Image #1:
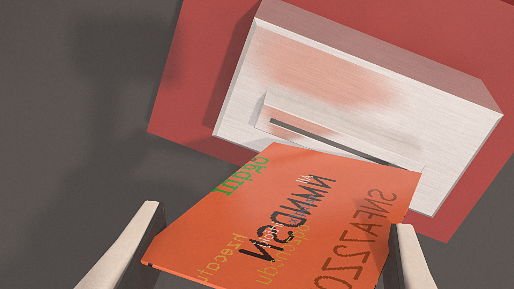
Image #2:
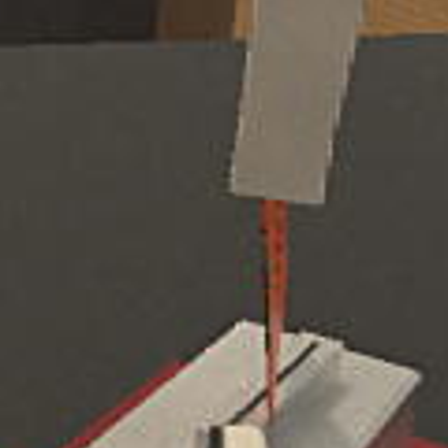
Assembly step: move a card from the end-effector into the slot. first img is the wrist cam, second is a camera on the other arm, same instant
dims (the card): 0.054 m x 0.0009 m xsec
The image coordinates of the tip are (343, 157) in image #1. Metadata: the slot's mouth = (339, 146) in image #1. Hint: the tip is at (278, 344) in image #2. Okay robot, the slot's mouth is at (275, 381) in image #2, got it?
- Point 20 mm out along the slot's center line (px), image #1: (340, 175)
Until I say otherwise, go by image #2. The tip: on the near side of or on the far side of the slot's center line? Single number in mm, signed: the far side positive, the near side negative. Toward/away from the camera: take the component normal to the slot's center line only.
1.3
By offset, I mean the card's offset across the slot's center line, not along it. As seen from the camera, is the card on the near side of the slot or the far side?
far
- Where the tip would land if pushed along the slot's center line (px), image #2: (272, 378)
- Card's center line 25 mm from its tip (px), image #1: (321, 184)
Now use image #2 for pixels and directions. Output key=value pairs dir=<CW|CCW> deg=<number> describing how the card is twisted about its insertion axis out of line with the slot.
dir=CCW deg=19
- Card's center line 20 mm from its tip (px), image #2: (276, 278)
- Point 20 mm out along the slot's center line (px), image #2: (287, 305)
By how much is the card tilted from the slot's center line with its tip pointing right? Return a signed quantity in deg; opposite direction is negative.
7
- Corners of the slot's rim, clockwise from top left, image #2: (225, 424), (312, 341), (319, 344), (233, 427)
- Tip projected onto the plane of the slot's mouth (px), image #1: (343, 145)
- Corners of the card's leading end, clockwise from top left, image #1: (277, 142), (418, 171), (417, 174), (276, 144)
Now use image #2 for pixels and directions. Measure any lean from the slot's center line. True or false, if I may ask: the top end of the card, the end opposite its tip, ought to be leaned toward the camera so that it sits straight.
False
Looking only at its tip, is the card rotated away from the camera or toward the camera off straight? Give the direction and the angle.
Away from the camera, 18°
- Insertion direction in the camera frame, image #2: [-0.06, 0.92, 0.38]
